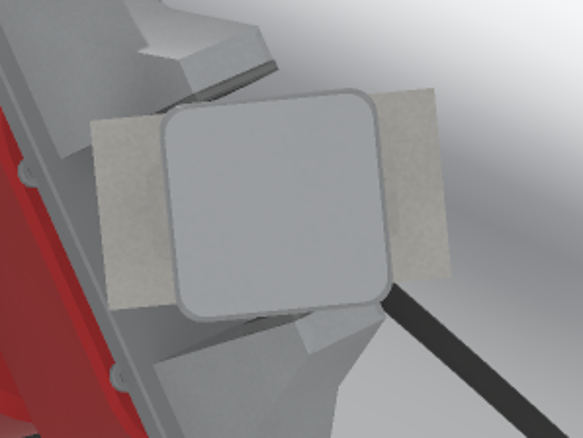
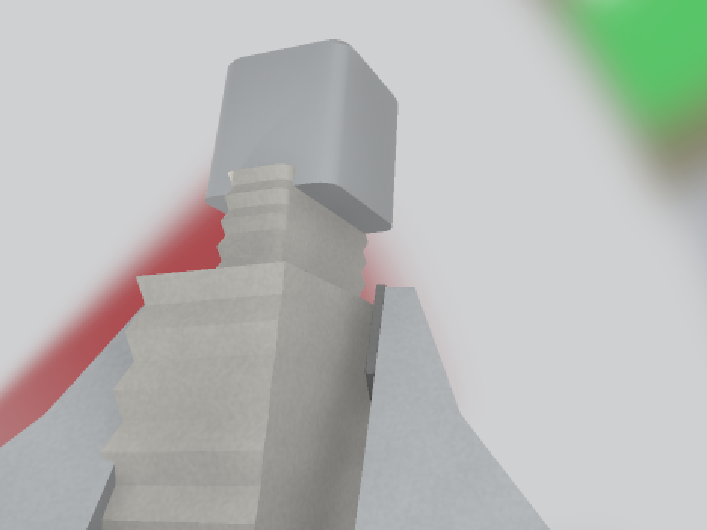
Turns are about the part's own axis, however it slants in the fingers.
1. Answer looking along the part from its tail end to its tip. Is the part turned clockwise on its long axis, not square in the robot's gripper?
No
